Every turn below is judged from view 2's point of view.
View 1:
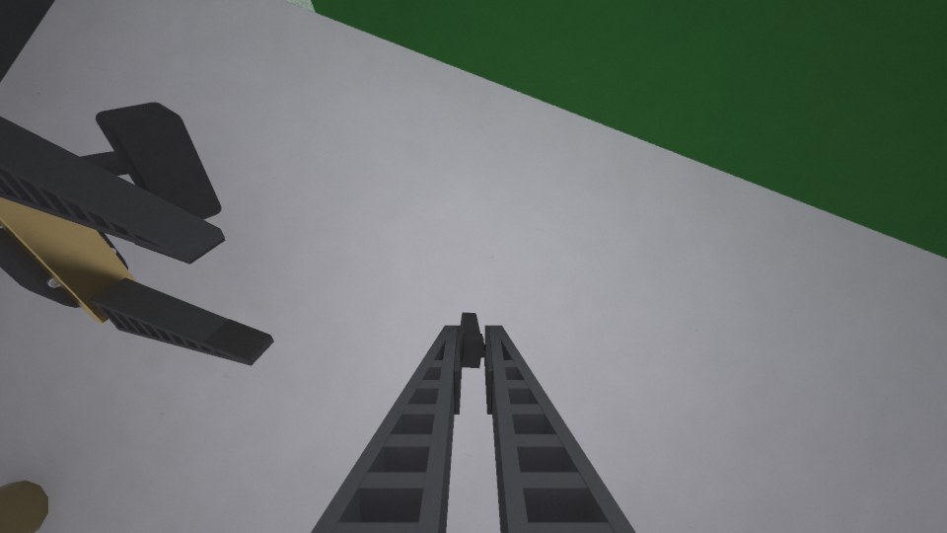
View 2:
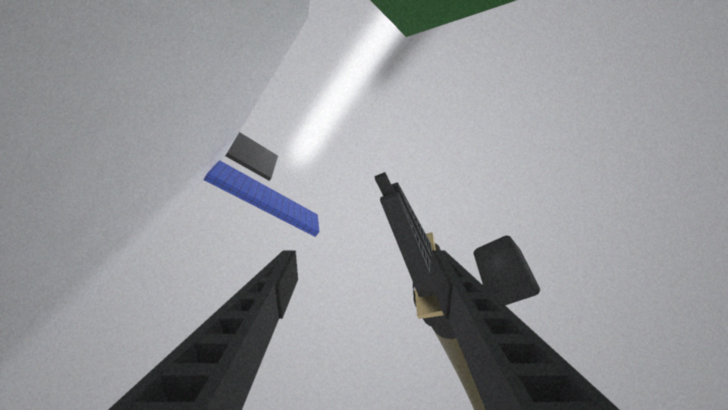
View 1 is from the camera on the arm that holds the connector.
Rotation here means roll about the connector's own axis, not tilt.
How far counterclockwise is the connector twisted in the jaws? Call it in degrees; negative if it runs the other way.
+8
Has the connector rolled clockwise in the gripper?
No
